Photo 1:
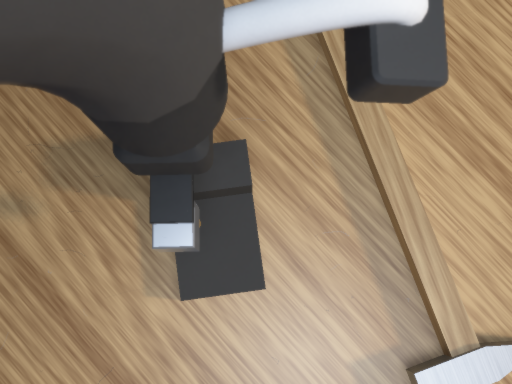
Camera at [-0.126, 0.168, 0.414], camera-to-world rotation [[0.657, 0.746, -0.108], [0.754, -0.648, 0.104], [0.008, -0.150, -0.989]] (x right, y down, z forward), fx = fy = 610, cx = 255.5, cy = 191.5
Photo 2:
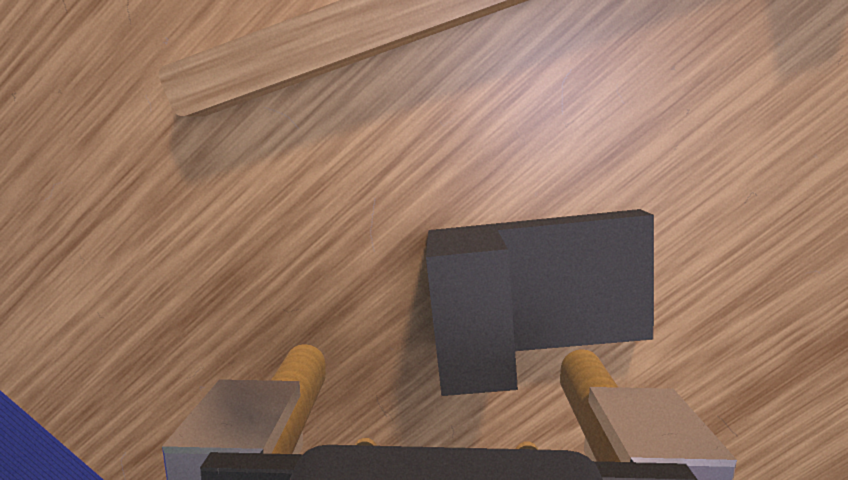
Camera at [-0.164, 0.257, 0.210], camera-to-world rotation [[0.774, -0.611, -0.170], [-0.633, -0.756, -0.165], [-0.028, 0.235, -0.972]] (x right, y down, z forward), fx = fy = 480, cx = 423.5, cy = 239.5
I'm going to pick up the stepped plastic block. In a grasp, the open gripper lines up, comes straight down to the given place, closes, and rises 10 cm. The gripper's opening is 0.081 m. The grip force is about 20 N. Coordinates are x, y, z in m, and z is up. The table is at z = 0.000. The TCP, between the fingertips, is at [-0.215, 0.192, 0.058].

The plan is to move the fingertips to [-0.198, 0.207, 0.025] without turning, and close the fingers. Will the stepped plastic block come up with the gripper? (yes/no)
yes

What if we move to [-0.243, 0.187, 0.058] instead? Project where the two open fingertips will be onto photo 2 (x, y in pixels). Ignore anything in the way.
[276, 419] and [500, 424]
